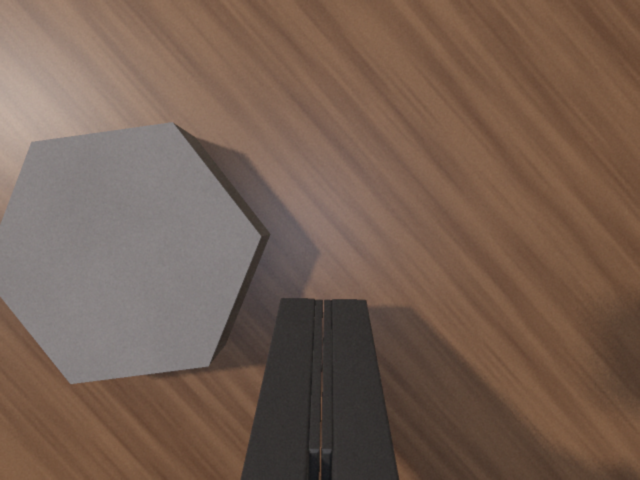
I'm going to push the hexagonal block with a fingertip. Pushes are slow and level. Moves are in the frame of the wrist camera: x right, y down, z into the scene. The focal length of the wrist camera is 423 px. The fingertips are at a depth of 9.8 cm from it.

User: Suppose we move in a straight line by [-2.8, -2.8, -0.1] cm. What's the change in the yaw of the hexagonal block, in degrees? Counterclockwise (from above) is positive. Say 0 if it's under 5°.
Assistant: 27

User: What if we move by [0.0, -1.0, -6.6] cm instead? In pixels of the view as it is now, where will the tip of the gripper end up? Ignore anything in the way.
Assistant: [329, 390]

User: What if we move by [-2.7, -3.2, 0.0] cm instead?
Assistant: [205, 193]
